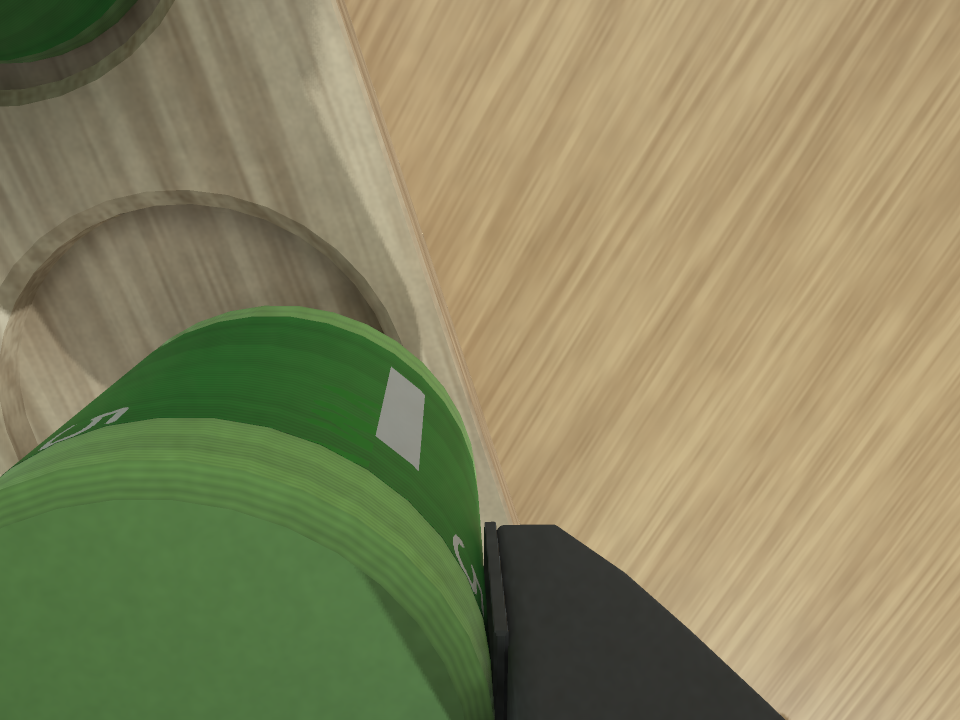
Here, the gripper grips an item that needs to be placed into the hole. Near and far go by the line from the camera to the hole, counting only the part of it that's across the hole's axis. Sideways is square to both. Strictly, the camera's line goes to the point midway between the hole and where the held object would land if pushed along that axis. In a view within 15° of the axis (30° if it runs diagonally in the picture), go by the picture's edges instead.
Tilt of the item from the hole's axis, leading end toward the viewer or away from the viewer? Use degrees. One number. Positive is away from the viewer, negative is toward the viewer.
0
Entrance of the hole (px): (197, 408)
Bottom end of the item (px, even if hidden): (292, 481)
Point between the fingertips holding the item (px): (248, 583)
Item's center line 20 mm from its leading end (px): (260, 557)
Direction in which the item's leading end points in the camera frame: [-0.04, -0.28, 0.96]
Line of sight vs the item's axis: 26°
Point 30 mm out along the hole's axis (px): (116, 506)
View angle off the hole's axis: 25°
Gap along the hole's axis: 7.3 mm
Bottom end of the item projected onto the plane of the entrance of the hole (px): (302, 459)
